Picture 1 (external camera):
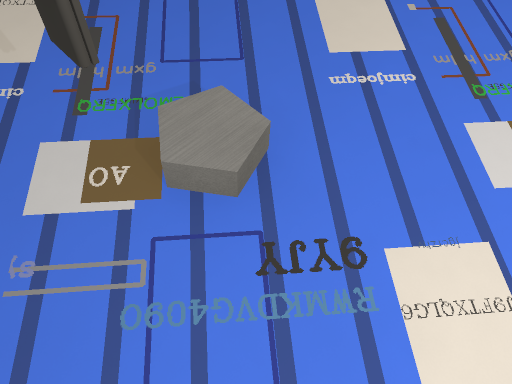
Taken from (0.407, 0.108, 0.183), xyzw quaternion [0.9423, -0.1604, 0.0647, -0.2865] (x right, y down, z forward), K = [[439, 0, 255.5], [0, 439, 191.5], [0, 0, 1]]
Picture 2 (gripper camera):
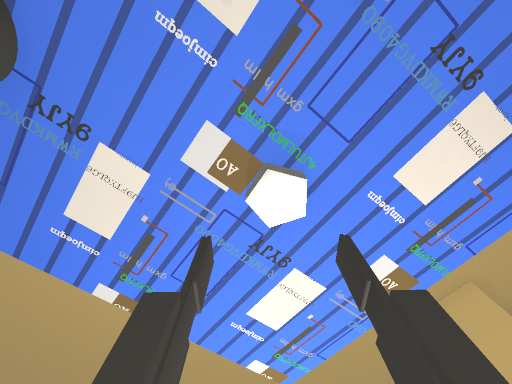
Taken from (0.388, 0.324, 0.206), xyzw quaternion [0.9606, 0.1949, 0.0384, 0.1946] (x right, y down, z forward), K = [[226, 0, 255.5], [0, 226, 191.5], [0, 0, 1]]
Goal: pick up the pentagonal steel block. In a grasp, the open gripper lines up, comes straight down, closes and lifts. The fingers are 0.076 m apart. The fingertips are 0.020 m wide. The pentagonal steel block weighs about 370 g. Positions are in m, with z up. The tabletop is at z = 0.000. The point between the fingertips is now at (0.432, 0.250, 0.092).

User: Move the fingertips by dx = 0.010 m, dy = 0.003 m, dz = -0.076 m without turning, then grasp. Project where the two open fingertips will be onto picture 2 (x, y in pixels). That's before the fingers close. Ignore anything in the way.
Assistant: (238, 199) and (320, 198)

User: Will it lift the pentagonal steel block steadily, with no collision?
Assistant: Yes.

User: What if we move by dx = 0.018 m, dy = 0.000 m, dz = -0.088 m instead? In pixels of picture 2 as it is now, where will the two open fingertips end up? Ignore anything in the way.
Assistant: (245, 199) and (323, 198)

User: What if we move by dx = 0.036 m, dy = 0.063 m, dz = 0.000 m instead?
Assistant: (314, 182) and (456, 180)

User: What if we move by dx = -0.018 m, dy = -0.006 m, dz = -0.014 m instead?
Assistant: (187, 234) and (301, 233)

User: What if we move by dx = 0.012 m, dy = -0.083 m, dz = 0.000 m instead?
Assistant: (192, 338) and (293, 337)
